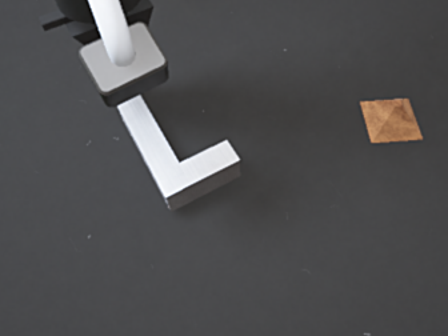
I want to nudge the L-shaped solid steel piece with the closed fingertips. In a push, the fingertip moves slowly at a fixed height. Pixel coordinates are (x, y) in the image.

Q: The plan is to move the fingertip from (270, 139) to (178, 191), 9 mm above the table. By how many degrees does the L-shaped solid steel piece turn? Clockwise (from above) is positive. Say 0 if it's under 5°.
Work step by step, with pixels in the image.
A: In the image, it goes mostly left.
The center of mass is at (170, 155).
The push's line passes below the center of mass.
Pushing left, below the center of mass, turns it clockwise.
Answer: 34
